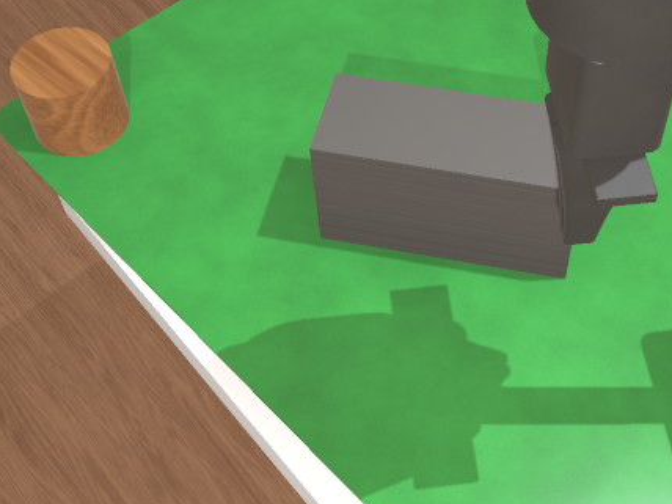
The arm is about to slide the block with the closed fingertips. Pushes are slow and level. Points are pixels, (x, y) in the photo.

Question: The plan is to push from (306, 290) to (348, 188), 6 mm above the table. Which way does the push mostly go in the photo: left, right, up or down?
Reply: up

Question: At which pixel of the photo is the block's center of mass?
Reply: (451, 177)

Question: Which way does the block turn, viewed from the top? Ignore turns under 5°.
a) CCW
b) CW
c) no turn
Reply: b
